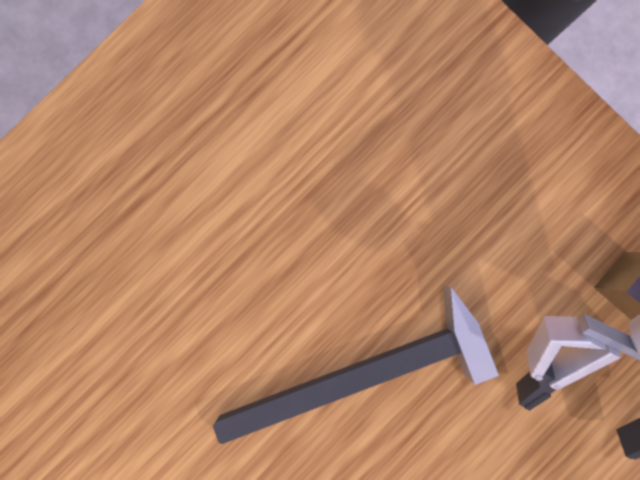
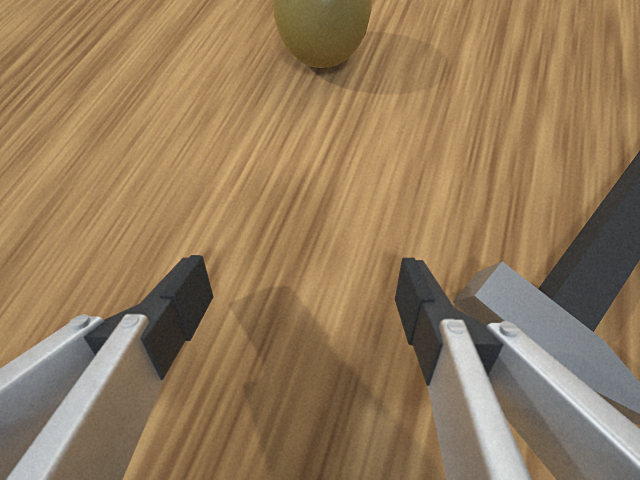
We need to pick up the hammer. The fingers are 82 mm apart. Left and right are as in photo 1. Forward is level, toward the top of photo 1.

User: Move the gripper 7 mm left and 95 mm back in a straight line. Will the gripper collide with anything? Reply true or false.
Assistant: false
